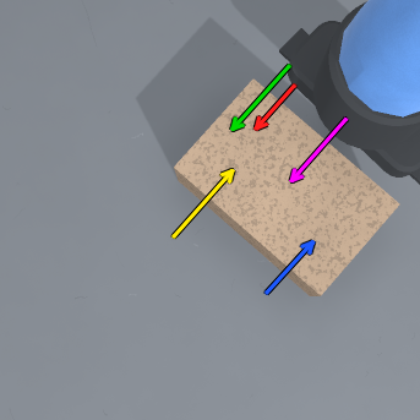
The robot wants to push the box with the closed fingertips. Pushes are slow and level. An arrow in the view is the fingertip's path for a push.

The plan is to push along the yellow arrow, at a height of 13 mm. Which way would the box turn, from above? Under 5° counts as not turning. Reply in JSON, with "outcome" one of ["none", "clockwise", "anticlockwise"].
{"outcome": "clockwise"}
